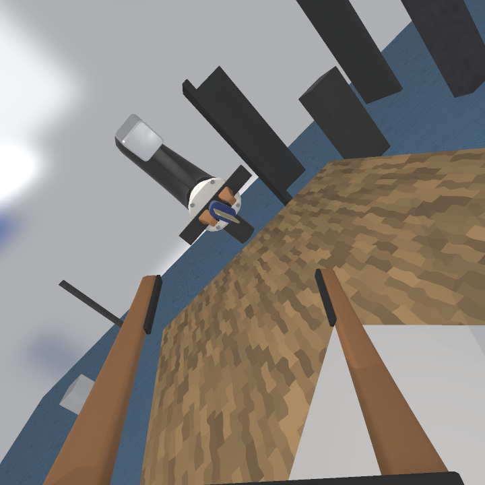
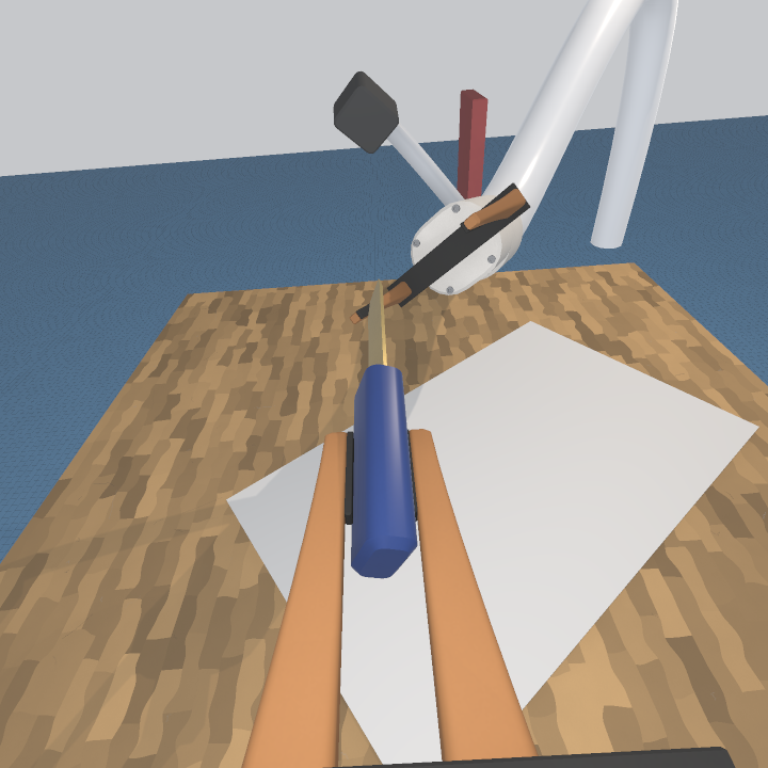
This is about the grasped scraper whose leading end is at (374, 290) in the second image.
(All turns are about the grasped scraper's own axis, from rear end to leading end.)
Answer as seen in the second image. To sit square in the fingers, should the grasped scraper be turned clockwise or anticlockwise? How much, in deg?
19 degrees anticlockwise

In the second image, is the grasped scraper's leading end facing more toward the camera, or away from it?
Away
